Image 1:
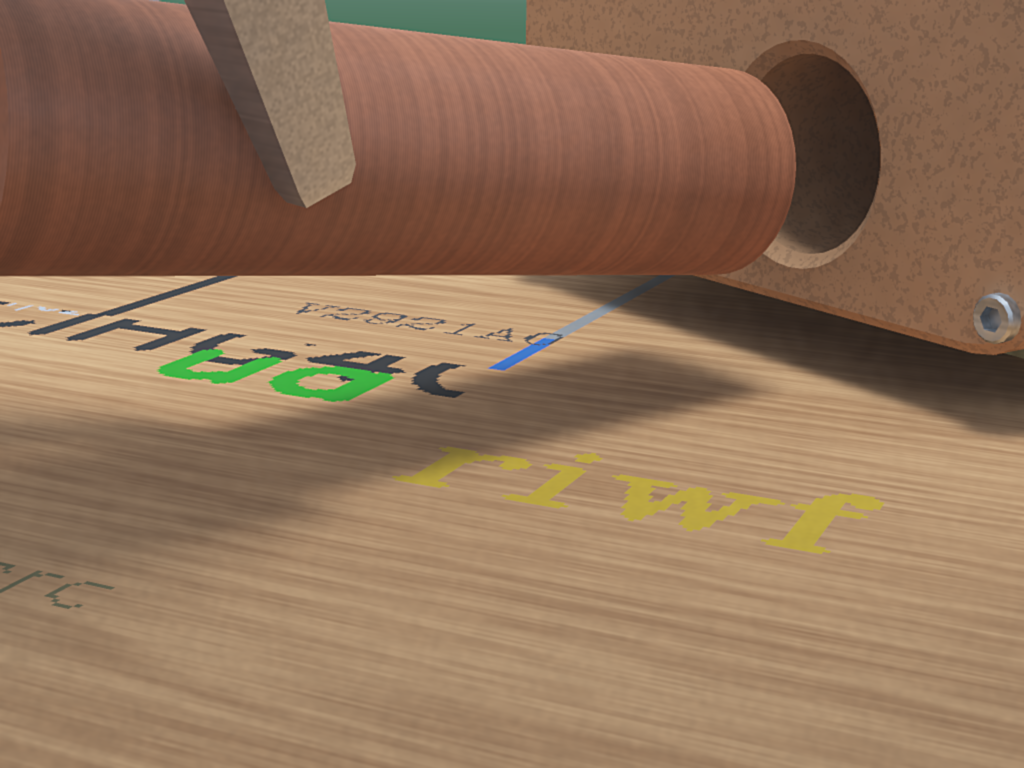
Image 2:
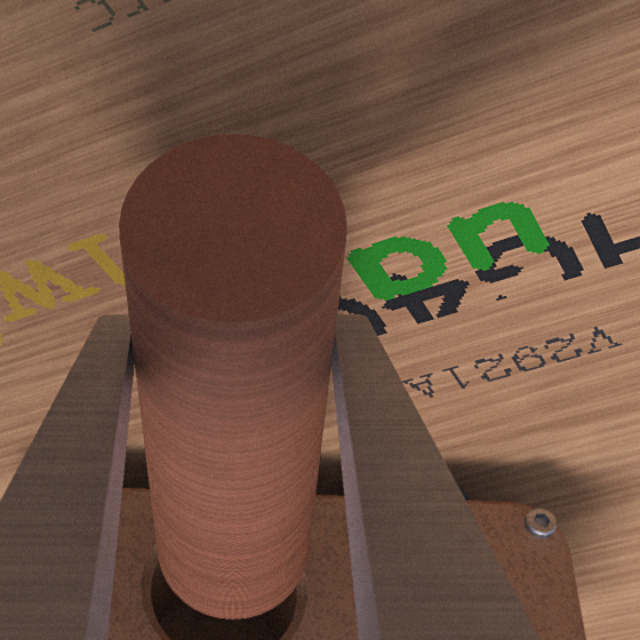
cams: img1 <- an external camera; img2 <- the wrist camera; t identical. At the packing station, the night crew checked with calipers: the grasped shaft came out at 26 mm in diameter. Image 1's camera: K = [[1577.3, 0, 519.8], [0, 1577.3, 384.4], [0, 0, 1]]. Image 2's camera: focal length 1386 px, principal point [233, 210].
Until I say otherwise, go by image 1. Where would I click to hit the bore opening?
[796, 155]
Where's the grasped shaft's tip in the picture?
[717, 172]
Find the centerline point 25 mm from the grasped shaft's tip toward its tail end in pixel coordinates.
[569, 164]
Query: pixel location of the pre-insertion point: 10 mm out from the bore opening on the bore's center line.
[739, 160]
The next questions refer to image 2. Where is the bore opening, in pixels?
[224, 587]
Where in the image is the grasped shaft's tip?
[233, 544]
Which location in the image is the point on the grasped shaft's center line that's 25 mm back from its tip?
[233, 484]
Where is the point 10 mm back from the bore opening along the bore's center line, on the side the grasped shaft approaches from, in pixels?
[228, 560]
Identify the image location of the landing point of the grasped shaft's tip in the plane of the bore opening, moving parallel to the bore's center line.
[227, 579]
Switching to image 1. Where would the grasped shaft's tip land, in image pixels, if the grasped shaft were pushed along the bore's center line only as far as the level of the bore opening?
[793, 166]
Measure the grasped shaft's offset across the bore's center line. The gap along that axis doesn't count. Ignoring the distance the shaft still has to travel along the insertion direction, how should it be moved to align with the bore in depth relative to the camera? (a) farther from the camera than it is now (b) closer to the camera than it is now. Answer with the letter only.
b
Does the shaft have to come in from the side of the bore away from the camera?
Yes
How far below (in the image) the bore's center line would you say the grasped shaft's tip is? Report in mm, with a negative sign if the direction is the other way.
1.3
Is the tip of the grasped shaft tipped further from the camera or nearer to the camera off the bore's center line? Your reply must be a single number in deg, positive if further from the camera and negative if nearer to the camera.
6
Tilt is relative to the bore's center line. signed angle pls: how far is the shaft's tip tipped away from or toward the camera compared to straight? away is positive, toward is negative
+6°
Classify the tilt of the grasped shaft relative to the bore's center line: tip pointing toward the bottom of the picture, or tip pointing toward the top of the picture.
down
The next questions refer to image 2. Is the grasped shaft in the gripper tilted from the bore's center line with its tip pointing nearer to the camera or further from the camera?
further
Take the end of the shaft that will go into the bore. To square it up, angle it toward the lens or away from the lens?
Toward the lens
